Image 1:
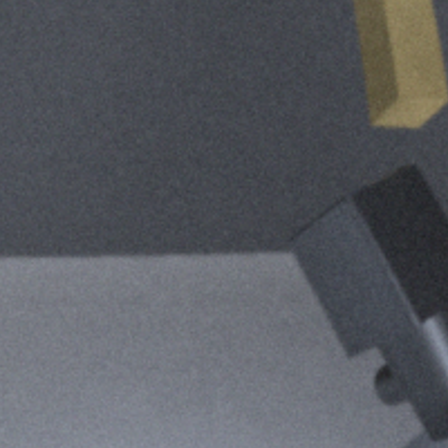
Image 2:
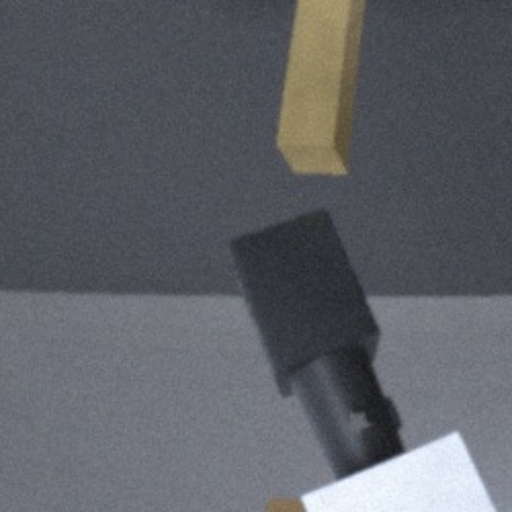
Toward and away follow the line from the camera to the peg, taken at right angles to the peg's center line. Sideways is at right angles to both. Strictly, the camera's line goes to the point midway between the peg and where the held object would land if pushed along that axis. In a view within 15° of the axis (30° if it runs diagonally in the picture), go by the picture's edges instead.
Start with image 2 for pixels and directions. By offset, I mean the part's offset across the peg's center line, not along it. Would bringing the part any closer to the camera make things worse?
No

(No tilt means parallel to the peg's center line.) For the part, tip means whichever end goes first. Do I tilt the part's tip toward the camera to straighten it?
Yes.

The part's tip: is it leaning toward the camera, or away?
away

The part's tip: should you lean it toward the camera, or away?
toward

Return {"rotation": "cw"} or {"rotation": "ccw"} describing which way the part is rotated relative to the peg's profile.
{"rotation": "cw"}

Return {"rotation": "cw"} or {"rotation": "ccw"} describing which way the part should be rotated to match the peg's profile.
{"rotation": "ccw"}

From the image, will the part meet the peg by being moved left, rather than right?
No

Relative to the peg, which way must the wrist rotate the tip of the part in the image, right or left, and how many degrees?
Right, 25 degrees
